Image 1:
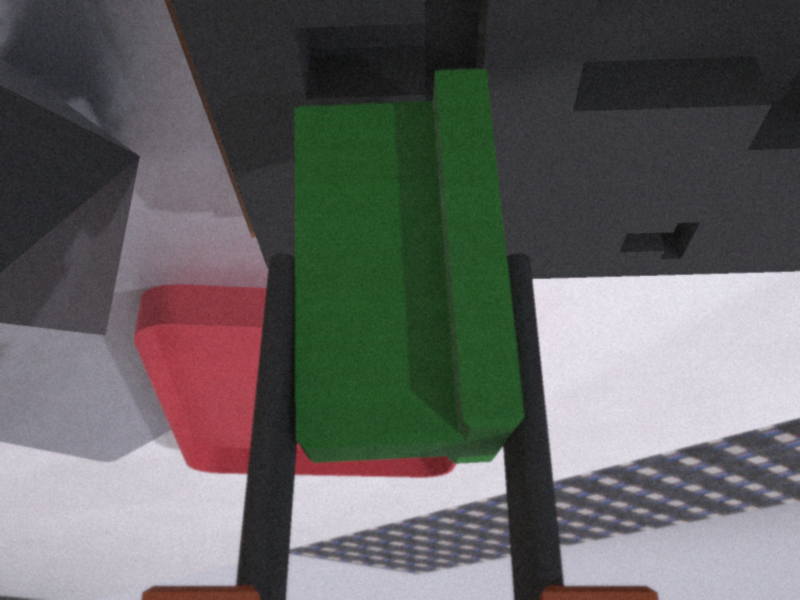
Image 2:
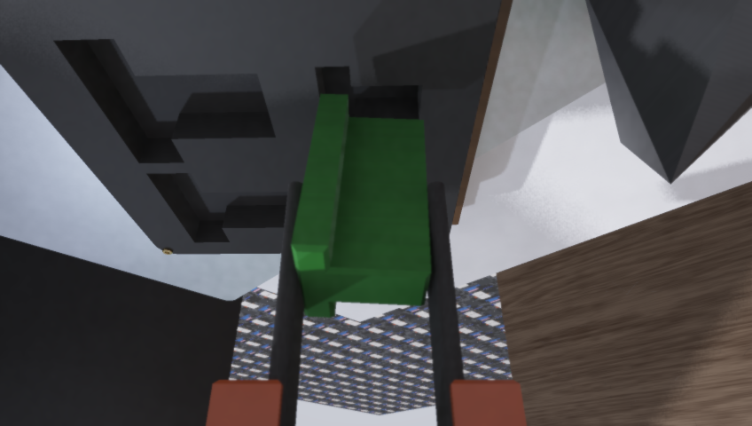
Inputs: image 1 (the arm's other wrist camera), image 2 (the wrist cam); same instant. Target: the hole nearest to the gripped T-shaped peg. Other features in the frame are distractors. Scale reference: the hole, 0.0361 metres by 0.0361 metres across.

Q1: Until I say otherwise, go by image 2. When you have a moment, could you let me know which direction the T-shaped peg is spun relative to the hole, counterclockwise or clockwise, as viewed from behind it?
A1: Clockwise
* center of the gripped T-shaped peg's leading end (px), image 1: (388, 123)
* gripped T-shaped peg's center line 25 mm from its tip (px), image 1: (394, 243)
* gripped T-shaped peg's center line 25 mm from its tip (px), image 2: (369, 187)
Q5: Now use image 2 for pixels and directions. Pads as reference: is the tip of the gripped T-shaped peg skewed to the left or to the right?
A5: right
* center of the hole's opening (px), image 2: (370, 106)
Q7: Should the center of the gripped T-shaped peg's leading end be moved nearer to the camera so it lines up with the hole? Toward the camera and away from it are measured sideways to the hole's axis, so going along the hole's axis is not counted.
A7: no
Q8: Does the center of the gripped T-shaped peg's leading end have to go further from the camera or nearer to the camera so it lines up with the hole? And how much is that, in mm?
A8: 1 mm further
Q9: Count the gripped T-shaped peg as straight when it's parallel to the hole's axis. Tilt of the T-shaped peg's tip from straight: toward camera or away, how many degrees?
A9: Away, 8°
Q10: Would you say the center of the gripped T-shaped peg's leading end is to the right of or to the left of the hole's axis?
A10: right
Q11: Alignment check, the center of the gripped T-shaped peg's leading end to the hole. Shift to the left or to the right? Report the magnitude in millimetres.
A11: 1 mm left
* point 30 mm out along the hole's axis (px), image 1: (392, 185)
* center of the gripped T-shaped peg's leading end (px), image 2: (372, 134)
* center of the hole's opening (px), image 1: (391, 62)
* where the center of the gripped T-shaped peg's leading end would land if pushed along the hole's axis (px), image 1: (388, 65)
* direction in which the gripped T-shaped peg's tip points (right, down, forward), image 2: [0.05, -0.75, 0.66]
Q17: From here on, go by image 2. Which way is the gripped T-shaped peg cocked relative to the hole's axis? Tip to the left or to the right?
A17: right
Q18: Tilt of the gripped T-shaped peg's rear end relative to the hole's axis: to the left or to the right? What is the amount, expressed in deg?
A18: 2 degrees left
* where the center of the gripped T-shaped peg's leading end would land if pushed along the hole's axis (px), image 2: (372, 104)
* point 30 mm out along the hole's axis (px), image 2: (370, 171)
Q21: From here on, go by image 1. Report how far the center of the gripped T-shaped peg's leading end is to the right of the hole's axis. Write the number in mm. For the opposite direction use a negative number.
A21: -1
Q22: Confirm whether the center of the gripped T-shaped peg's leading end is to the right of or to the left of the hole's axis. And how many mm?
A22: 1 mm left
